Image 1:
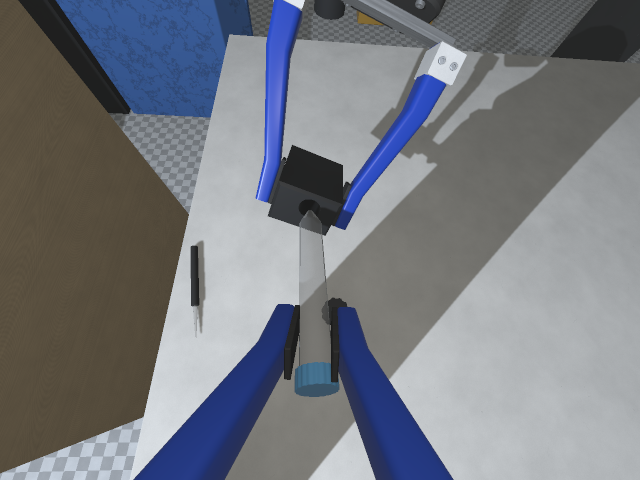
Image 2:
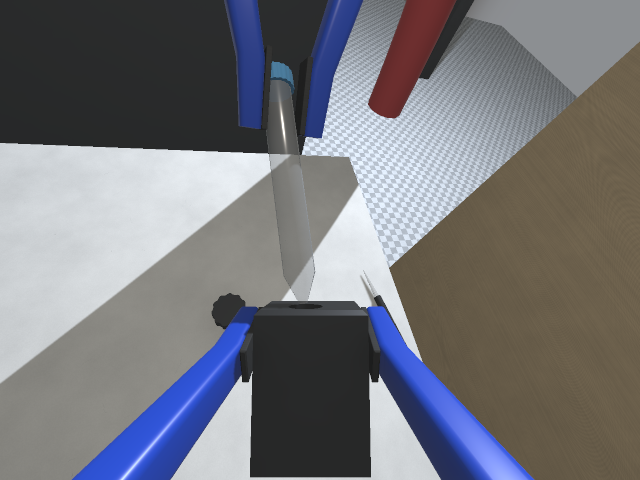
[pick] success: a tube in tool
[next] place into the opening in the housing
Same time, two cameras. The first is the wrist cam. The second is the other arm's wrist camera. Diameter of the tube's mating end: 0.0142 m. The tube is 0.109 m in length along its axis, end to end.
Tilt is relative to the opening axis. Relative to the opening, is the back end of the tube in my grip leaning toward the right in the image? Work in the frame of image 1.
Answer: Yes
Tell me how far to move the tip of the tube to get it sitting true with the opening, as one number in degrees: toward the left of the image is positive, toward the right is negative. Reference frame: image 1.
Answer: -7°
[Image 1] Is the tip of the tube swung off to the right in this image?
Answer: No.
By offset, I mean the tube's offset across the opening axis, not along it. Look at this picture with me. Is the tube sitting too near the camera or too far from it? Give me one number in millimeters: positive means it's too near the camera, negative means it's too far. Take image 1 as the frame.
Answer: -1.9 mm
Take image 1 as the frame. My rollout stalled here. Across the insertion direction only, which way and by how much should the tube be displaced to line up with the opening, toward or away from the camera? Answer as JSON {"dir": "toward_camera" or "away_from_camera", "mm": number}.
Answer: {"dir": "toward_camera", "mm": 1.9}
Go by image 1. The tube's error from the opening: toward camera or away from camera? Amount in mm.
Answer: Away from camera, 1.9 mm.
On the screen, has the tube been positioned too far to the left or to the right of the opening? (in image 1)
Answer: It has been positioned too far to the right.
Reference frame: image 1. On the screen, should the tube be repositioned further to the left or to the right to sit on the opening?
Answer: It should be repositioned further to the left.
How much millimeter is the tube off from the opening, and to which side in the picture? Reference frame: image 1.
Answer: 0.7 mm to the right
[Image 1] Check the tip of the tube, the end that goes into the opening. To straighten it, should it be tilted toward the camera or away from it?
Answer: Away from it
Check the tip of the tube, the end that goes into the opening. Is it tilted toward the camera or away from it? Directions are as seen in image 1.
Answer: Toward the camera
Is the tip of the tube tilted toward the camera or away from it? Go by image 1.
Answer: toward
